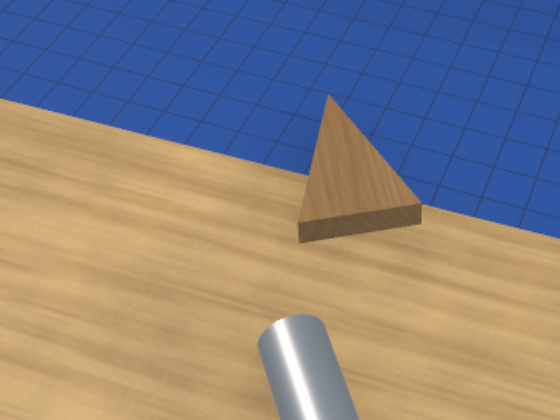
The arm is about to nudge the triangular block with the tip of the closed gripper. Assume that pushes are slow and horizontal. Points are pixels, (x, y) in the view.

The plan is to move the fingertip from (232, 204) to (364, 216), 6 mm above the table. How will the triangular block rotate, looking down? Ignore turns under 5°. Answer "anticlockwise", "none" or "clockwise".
anticlockwise
